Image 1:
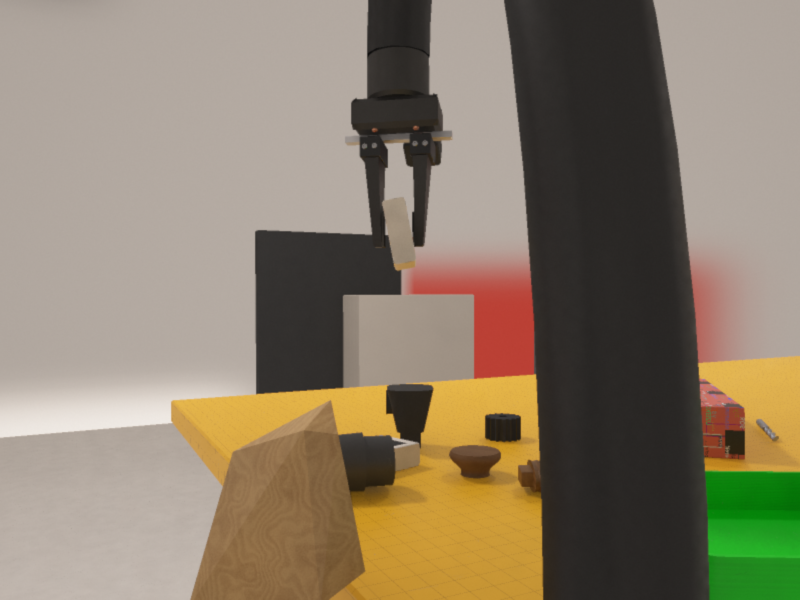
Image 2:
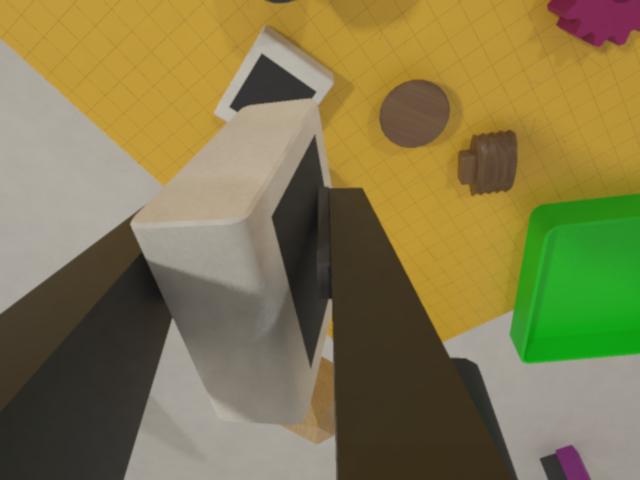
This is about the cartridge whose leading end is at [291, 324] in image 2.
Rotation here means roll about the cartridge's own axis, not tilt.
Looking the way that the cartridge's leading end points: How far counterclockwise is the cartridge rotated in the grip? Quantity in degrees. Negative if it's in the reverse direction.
-11
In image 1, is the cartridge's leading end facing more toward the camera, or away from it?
Toward
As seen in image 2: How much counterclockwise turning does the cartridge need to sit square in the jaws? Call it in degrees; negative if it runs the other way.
11
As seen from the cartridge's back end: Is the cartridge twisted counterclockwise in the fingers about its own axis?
No
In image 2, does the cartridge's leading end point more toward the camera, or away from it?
Away
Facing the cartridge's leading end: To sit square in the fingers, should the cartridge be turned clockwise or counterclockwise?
Clockwise
